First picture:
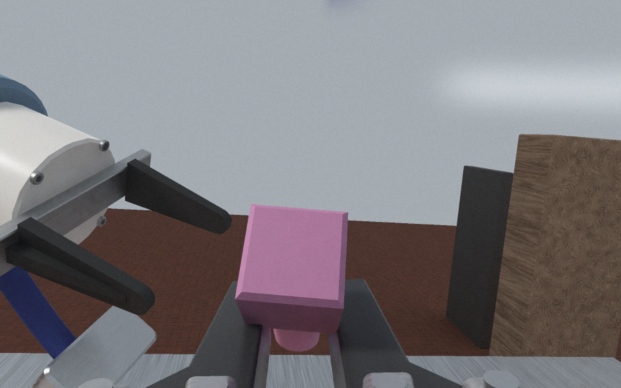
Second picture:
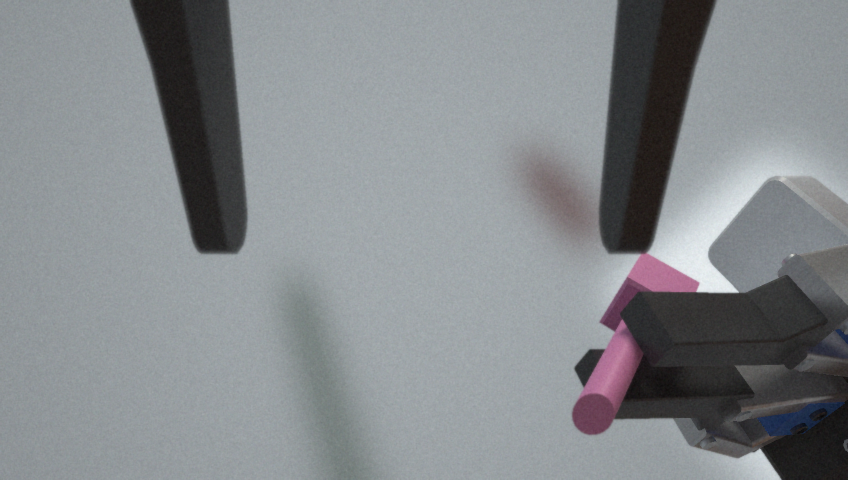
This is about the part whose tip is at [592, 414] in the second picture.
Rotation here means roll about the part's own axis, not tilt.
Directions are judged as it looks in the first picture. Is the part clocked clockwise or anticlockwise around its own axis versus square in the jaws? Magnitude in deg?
Clockwise, 6°
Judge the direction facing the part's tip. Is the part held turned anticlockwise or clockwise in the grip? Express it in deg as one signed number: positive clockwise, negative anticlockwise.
-6
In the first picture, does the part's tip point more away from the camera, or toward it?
Away
